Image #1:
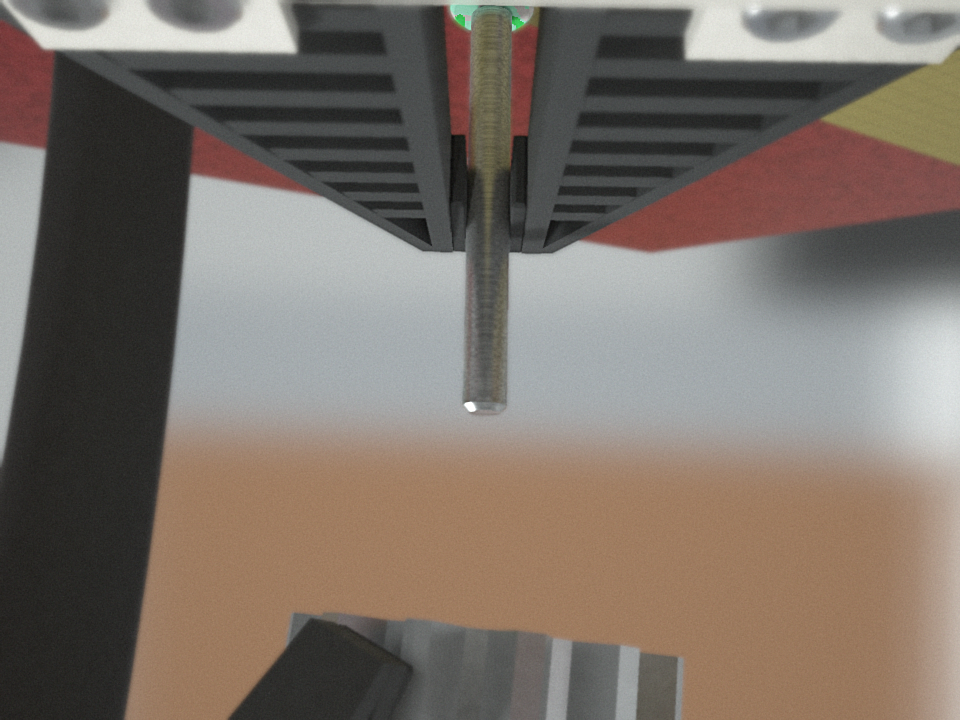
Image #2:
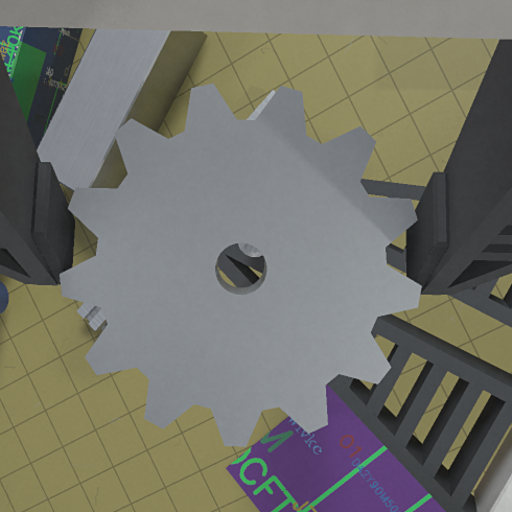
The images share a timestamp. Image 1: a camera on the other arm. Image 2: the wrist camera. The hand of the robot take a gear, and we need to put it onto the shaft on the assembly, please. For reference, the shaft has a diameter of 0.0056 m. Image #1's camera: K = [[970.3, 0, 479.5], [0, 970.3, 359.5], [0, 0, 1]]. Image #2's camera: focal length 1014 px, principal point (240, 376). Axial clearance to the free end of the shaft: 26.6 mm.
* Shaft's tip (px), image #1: (484, 413)
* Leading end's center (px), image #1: (486, 638)
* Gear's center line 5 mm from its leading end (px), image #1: (481, 684)
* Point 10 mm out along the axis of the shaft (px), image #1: (483, 494)
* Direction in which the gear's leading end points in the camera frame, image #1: [0.11, -0.94, 0.32]
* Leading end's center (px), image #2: (241, 264)
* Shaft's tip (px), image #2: (254, 240)
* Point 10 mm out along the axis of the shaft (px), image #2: (248, 245)
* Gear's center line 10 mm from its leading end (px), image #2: (241, 267)
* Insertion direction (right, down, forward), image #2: [0.10, -0.21, 0.97]
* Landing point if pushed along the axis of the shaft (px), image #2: (257, 246)
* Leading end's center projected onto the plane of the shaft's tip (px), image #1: (490, 411)

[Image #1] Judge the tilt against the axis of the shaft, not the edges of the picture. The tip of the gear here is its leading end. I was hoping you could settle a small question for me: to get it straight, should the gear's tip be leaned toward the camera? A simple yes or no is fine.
Yes

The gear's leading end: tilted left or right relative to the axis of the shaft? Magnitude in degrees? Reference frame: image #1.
Right, 5 degrees

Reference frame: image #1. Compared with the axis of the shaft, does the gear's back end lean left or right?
Left

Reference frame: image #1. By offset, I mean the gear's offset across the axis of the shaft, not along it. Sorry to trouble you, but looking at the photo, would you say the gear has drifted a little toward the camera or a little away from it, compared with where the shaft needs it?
toward
